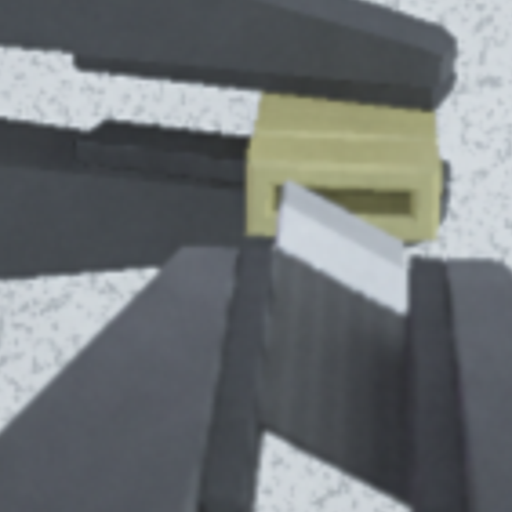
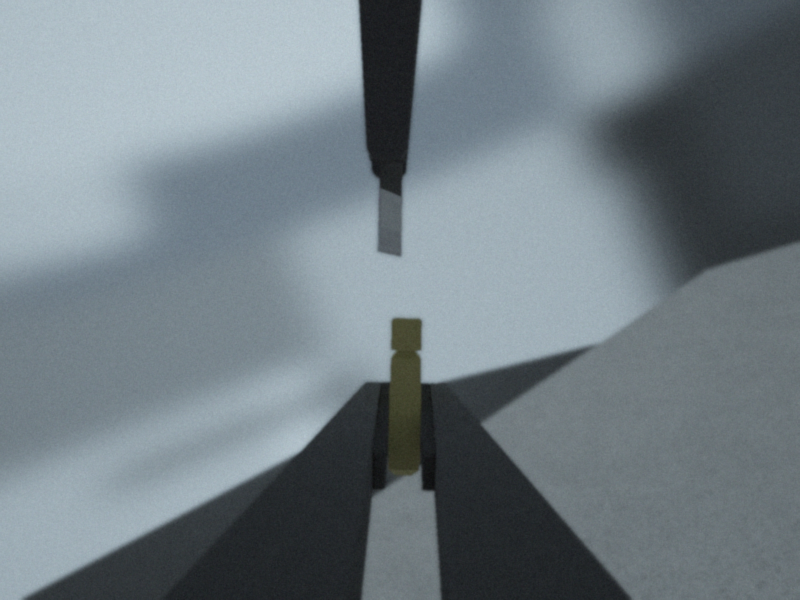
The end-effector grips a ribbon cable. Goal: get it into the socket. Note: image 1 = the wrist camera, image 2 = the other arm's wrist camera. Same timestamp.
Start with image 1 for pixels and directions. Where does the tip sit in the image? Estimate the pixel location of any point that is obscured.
[342, 214]
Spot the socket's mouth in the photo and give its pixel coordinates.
[343, 203]
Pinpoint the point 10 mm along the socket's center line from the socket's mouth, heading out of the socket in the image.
[340, 264]
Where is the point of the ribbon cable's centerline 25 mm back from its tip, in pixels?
[334, 417]
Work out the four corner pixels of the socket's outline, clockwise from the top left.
[273, 187], [414, 192], [413, 218], [272, 213]
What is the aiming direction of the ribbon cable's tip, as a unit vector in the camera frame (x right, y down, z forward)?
[0.03, -0.24, 0.97]
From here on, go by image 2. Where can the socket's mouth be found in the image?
[406, 317]
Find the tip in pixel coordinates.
[389, 254]
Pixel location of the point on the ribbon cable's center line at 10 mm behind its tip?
[391, 193]
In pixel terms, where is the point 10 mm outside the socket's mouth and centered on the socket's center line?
[407, 256]
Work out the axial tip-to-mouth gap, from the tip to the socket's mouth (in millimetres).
10.2 mm
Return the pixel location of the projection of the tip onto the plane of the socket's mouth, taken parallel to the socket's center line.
[388, 317]
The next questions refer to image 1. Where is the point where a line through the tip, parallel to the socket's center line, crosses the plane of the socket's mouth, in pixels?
[345, 155]
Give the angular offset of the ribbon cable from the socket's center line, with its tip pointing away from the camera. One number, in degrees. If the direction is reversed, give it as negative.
0
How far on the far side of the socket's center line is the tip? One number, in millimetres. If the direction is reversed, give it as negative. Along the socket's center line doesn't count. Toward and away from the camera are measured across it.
-2.9
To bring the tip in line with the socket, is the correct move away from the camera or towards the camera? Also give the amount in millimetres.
Away, 2.9 mm
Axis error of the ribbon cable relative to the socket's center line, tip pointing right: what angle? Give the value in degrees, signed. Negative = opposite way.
0
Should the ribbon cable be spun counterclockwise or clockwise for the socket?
Counterclockwise
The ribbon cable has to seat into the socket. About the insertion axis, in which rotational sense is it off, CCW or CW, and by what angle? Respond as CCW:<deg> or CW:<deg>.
CW:28
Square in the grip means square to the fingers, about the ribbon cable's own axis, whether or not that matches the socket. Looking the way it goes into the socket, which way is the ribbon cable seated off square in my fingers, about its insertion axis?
Clockwise
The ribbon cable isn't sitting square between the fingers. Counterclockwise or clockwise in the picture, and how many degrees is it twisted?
Clockwise, 28°
